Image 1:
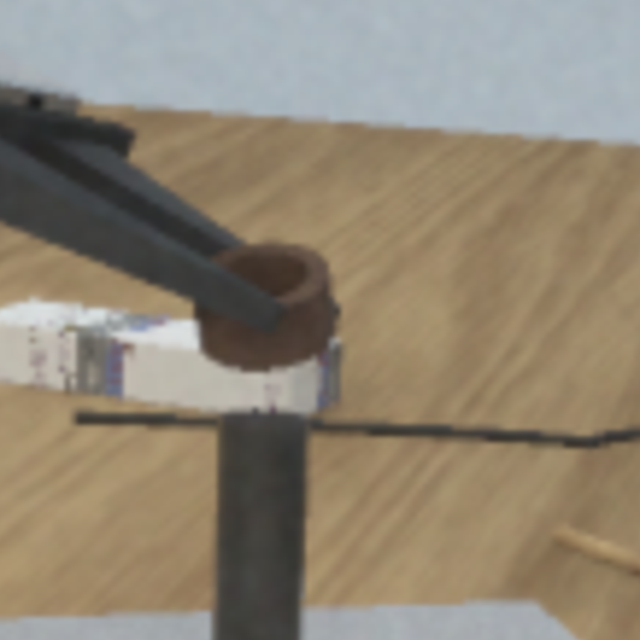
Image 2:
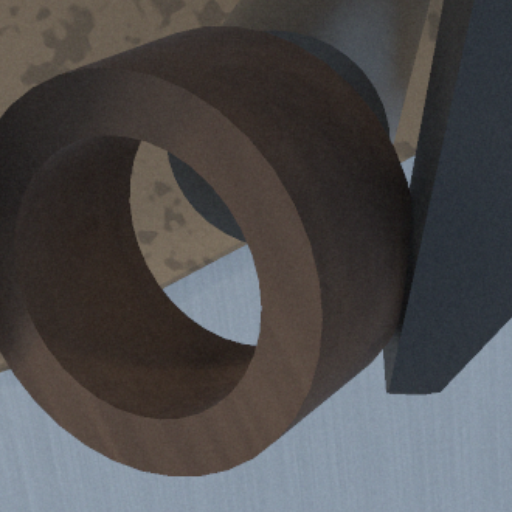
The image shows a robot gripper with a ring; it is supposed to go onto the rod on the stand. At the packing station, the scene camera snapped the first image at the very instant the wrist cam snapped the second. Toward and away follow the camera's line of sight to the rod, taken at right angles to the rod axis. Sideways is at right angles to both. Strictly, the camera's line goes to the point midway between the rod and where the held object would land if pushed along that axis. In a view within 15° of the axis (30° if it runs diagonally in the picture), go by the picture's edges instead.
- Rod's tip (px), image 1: (264, 418)
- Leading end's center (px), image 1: (268, 336)
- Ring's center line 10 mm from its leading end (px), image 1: (261, 289)
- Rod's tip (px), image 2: (276, 143)
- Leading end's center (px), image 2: (240, 220)
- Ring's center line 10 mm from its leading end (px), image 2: (155, 268)
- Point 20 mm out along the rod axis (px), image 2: (228, 245)
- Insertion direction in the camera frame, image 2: [0.21, -0.46, 0.86]
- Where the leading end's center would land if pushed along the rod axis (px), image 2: (276, 144)
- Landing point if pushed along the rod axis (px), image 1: (265, 418)
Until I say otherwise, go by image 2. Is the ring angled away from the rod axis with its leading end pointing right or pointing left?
Right
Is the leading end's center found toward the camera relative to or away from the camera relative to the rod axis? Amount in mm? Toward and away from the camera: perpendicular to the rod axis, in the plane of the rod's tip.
0 mm
